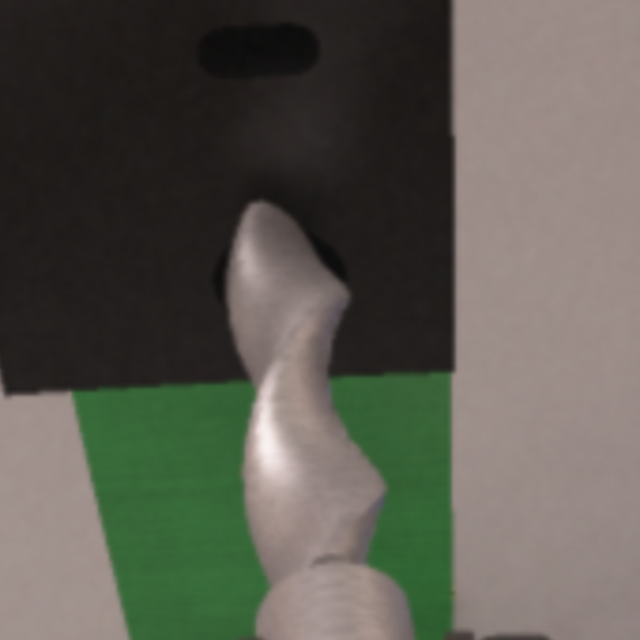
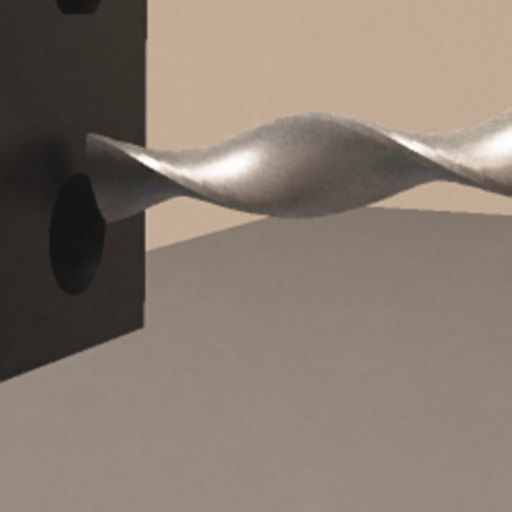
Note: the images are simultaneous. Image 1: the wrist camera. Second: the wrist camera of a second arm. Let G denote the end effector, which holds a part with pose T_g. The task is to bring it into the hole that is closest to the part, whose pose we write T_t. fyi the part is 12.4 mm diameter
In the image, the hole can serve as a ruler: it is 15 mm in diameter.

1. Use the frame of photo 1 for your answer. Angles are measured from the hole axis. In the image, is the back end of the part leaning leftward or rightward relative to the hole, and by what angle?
Rightward, 5°
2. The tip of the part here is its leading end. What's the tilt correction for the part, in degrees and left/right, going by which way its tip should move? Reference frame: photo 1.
5° right
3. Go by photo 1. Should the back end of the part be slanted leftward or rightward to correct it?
It should be slanted leftward.
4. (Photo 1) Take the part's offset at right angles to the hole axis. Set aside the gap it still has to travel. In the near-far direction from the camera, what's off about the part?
It's too near the camera.
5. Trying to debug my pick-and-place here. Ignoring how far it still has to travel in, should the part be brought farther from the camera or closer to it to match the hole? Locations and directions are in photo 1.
Farther
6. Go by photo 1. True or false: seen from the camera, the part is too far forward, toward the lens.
True
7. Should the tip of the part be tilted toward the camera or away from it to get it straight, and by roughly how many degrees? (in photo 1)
Toward the camera, 6°
